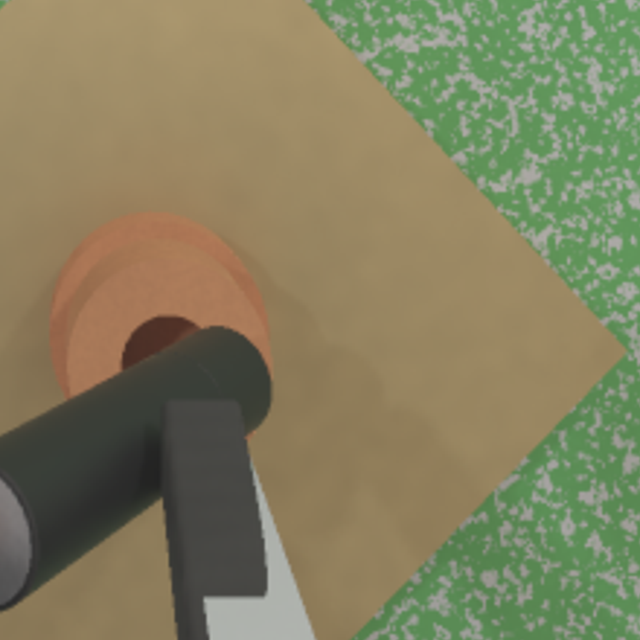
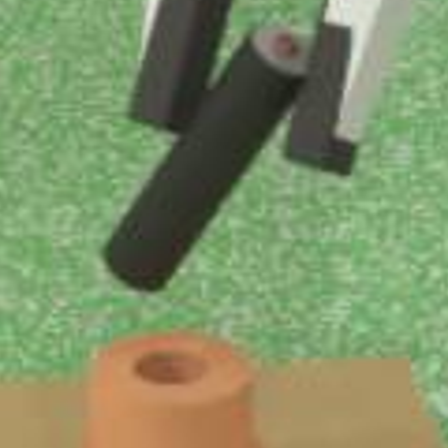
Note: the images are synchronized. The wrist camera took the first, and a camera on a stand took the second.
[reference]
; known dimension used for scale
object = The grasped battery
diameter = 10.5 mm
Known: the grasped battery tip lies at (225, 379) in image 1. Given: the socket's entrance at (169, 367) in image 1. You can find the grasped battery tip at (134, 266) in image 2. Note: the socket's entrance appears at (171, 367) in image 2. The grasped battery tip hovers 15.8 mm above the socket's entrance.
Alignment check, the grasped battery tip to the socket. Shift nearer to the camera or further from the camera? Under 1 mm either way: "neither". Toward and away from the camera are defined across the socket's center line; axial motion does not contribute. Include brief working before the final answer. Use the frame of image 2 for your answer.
Image 2: tip at (134, 266), socket at (171, 367)
Image 1: tip at (225, 379), socket at (169, 367)
Let g be the gap along the axis, d the offset away from image 2's camera, and s the offset to the right in image 2
s ≈ -5.1 mm
In image 2 it looks 14.2 mm out along the axis: 0.89 g + 0.46 d = 14.2
In image 1 it looks 2.9 mm out along the axis: 0.25 g + 0.93 d + 0.26 s = 2.9
Solving: g = 15.8 mm, d = 0.3 mm
=> neither
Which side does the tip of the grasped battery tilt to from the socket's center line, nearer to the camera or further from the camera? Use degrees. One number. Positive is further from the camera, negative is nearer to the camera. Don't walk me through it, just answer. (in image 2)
18
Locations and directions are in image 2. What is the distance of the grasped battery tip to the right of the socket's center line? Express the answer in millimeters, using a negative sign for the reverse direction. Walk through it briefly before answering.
Tip at (134, 266), socket at (171, 367)
Gap along the axis ≈ 15.8 mm
Pushed straight in, it lands at (135, 366)
Its miss has a component of 35.7 px to the left
Scale that way ≈ 7.0 px/mm
Offset = 35.7 / 7.0 = 5.1 mm
=> -5.1
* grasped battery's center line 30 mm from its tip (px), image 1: (74, 474)
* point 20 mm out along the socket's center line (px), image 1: (187, 419)
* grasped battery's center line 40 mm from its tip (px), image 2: (270, 69)
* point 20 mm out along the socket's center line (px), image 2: (170, 240)
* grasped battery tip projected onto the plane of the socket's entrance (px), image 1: (207, 342)
